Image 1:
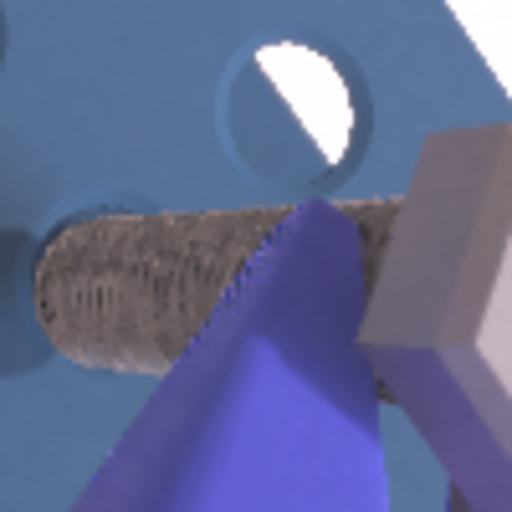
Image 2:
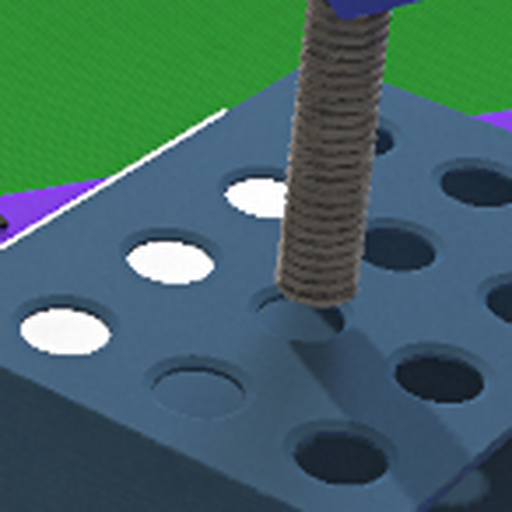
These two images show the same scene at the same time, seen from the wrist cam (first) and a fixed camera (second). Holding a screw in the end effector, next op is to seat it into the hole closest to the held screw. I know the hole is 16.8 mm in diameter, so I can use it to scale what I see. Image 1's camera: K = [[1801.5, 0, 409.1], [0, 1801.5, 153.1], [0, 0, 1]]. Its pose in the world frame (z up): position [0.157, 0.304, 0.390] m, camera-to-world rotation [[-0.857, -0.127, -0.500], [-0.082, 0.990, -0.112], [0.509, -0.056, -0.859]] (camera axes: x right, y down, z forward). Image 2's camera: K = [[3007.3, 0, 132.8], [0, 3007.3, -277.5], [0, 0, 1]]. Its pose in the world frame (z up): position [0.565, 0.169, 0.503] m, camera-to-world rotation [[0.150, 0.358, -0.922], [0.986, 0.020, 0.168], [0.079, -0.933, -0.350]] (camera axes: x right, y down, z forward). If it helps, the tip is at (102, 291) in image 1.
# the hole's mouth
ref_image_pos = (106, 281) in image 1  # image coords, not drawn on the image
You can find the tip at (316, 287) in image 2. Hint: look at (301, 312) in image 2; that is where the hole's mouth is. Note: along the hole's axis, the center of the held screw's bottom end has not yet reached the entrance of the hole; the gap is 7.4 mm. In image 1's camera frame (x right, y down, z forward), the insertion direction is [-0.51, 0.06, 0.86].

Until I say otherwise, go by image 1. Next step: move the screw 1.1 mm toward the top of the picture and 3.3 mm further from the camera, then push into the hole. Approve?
Yes. It's already straight, so go ahead.
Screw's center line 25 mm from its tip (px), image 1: (200, 294)
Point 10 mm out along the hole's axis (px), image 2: (307, 266)
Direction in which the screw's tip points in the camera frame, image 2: [-0.08, 0.93, 0.35]
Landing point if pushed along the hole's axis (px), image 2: (312, 321)
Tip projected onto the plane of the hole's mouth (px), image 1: (78, 291)
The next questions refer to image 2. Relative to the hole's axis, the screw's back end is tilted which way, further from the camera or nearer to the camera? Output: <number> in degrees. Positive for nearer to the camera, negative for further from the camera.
-0.1
